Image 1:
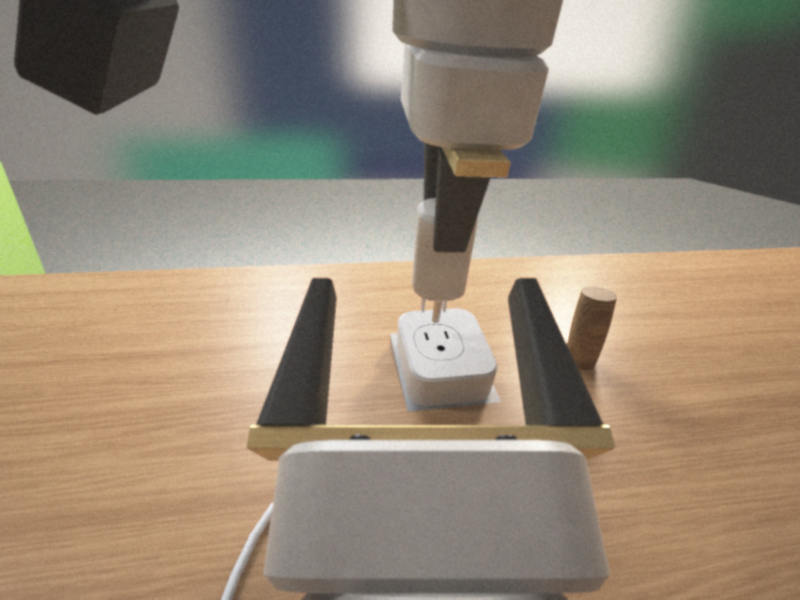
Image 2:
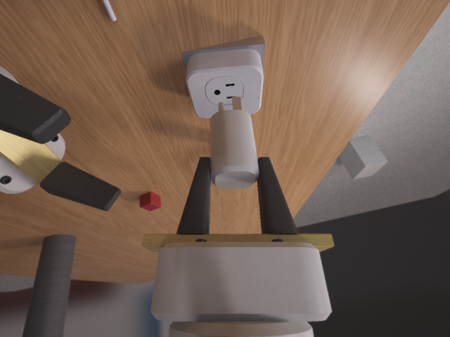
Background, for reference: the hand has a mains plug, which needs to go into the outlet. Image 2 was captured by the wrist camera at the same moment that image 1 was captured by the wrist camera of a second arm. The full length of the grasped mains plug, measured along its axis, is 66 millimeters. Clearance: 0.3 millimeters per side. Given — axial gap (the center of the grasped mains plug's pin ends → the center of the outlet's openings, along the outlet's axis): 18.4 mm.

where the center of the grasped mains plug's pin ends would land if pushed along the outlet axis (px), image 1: [430, 338]
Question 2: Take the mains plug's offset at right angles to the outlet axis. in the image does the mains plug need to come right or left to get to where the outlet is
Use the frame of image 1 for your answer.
right
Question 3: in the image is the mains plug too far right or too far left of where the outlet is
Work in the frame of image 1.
too far left
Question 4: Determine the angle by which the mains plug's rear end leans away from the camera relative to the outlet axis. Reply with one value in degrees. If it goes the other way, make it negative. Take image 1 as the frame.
+2
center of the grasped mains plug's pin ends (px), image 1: [434, 314]
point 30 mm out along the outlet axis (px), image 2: [225, 119]
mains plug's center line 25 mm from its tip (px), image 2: [230, 128]
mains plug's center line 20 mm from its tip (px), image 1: [437, 286]
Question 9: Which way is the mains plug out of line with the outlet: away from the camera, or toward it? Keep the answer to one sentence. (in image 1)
It is out of line away from the camera.
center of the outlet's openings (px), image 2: [224, 91]
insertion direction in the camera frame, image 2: [-0.01, -0.87, 0.50]
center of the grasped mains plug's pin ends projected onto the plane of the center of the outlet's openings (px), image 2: [228, 87]
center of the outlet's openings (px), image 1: [438, 341]
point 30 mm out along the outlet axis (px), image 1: [444, 302]
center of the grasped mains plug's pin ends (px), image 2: [228, 103]
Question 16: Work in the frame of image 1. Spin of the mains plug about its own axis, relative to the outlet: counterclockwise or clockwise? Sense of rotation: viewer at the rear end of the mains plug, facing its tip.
clockwise
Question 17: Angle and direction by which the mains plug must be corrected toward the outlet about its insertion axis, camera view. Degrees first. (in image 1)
5° counterclockwise
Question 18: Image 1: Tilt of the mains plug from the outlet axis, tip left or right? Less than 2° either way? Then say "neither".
neither
